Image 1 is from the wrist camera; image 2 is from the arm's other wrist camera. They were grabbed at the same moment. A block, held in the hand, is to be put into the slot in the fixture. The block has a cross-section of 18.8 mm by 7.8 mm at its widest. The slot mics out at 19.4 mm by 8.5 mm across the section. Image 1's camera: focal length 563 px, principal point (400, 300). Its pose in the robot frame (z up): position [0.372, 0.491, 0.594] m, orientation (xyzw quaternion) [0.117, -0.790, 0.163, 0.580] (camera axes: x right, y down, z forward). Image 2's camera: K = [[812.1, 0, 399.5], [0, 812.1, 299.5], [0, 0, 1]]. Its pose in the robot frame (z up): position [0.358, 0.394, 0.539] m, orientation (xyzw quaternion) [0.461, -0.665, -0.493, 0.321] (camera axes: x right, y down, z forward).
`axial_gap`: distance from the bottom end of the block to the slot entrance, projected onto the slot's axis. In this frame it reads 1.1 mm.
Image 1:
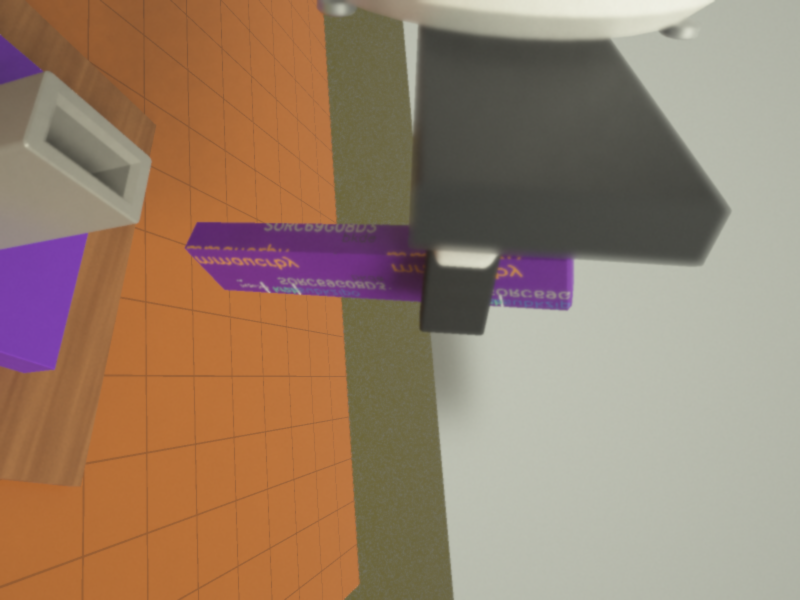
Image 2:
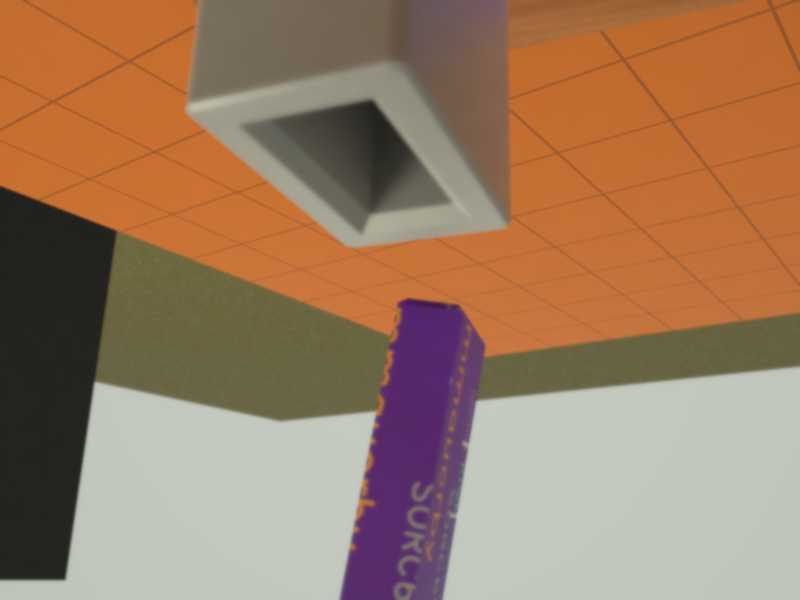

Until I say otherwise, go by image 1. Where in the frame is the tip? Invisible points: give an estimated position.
(208, 257)
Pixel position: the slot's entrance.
(97, 152)
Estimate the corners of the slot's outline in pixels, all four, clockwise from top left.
(62, 102), (135, 163), (128, 196), (51, 139)
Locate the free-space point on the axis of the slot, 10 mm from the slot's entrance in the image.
(138, 142)
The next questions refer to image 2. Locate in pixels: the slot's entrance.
(369, 178)
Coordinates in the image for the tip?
(446, 318)
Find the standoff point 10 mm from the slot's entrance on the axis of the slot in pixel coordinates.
(364, 292)
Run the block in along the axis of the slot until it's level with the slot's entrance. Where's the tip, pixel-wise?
(446, 310)
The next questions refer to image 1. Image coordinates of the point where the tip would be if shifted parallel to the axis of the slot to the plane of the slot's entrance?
(204, 257)
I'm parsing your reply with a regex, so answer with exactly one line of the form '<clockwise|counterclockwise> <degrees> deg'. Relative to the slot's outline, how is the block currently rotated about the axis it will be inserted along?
clockwise 8.7 deg
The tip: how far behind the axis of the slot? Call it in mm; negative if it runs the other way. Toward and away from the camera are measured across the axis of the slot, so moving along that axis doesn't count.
26
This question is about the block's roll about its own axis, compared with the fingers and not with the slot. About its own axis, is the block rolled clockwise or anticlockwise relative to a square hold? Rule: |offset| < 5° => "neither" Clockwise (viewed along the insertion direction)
anticlockwise
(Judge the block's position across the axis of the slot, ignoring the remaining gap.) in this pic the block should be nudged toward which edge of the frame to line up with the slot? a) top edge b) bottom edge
a
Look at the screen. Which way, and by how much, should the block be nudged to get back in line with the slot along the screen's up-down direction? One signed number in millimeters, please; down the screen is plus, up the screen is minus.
-27 mm
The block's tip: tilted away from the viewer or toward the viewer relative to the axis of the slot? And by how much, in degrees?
away, 5.5°
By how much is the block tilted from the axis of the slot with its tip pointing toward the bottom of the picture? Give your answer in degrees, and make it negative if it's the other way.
-9.0
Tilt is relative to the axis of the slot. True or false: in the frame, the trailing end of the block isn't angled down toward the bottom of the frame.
False
